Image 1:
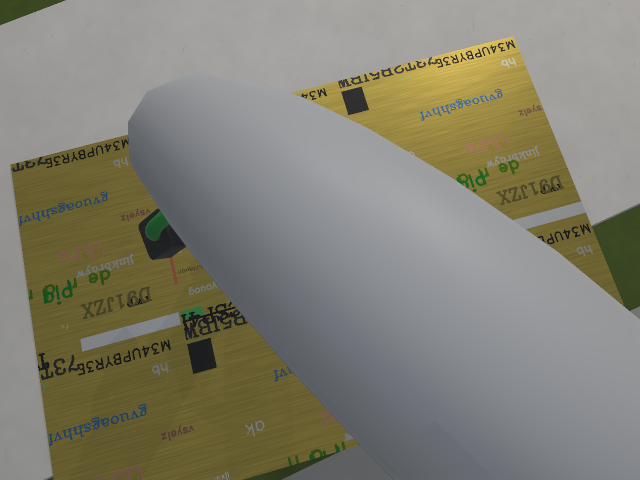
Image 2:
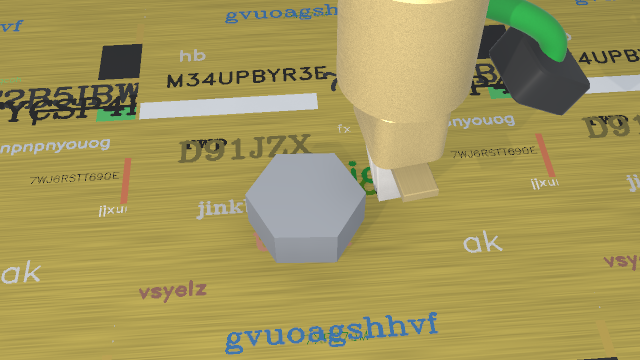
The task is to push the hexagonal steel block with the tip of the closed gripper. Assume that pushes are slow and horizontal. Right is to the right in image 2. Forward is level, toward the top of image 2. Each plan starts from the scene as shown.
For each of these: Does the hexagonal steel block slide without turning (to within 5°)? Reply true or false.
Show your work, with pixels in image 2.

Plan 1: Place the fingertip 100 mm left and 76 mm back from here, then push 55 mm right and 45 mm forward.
Center of mass: [306, 207]
Path: [214, 303] to [316, 235]
Looking along the push, its line passes 19 mm right of the center of mass.
Pushing on the right turns it counterclockwise.
Answer: false

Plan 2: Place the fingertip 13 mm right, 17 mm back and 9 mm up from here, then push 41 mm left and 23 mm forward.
Center of mass: [306, 207]
Path: [414, 205] to [342, 174]
Looking along the push, its line passes 27 mm right of the center of mass.
Pushing on the right turns it counterclockwise.
Answer: false

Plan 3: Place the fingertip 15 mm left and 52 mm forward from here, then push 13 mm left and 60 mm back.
Center of mass: [306, 207]
Path: [361, 127] to [343, 201]
Looking along the push, its line passes 21 mm left of the center of mass.
Pushing on the left turns it clockwise.
Answer: false

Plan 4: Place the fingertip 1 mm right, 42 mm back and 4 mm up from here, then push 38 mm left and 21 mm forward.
Center of mass: [306, 207]
Path: [396, 246] to [327, 216]
Looking along the push, its line passes 1 mm left of the center of mass.
That leaves almost no lever to turn it.
Answer: true

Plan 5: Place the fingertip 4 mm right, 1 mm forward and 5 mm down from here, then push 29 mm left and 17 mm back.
Center of mass: [306, 207]
Path: [396, 195] to [350, 218]
Looking along the push, its line passes 16 mm left of the center of mass.
Pushing on the left turns it clockwise.
Answer: false

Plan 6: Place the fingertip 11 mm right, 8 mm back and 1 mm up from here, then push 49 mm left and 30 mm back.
Center of mass: [306, 207]
Path: [410, 202] to [327, 244]
Looking along the push, its line passes 28 mm left of the center of mass.
Pushing on the left turns it clockwise.
Answer: false
